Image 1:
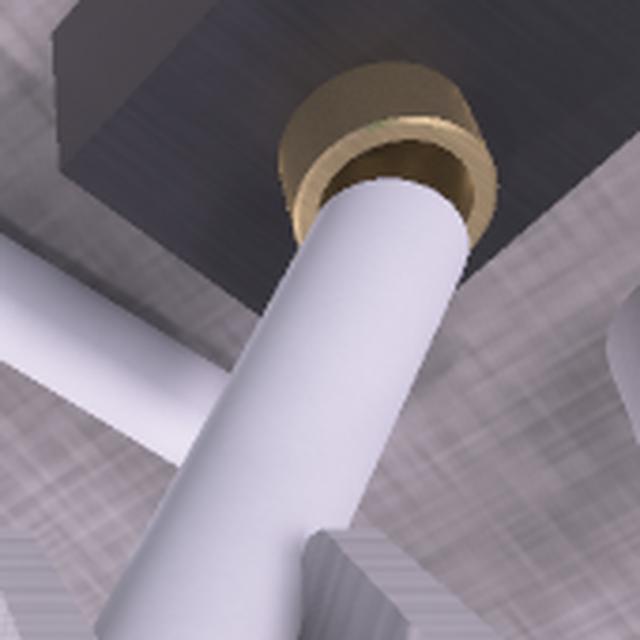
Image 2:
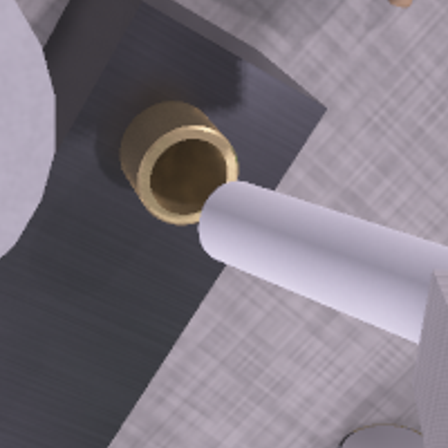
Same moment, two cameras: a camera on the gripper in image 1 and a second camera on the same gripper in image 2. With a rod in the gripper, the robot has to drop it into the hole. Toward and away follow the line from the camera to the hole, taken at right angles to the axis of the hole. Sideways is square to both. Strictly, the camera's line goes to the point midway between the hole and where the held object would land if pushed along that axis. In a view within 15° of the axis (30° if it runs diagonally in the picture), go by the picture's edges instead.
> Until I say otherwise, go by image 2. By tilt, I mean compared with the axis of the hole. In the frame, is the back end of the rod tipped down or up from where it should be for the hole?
up

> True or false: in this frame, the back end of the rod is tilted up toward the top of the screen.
True

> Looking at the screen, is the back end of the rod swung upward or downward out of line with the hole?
upward

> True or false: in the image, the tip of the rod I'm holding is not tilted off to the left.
False

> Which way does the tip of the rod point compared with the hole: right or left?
Left

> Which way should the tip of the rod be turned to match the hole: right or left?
Right

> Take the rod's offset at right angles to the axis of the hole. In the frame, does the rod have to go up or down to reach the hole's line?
It has to go up in the frame.

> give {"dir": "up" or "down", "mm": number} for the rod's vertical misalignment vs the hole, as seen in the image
{"dir": "down", "mm": 2}

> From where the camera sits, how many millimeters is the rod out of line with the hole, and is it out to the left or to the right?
2 mm, to the right
